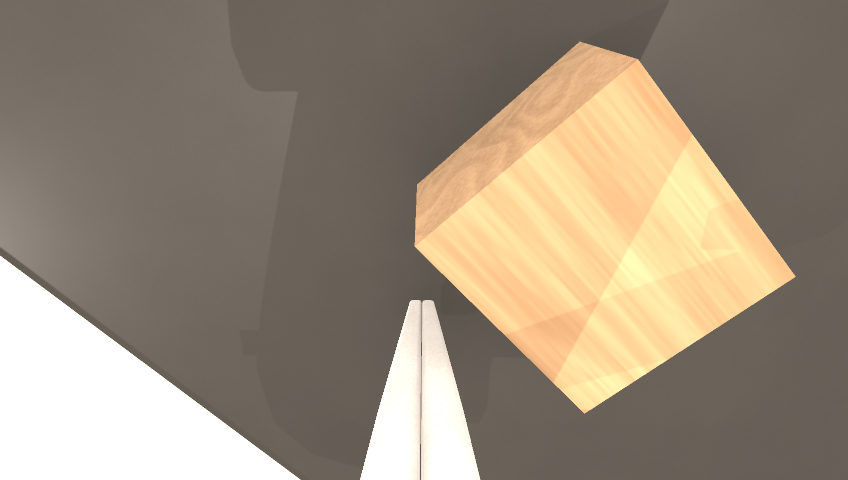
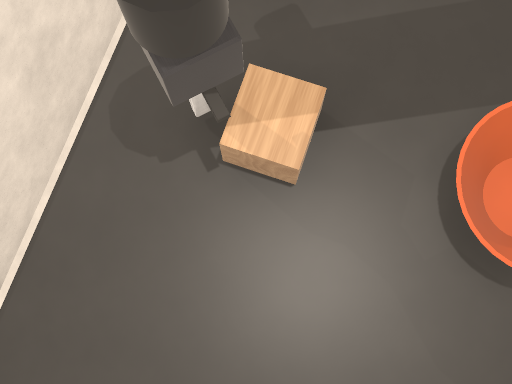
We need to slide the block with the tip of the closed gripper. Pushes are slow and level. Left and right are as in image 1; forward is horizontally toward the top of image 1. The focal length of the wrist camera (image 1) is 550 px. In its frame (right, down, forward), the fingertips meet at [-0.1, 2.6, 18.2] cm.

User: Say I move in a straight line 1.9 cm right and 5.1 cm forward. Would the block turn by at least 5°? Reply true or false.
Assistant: true
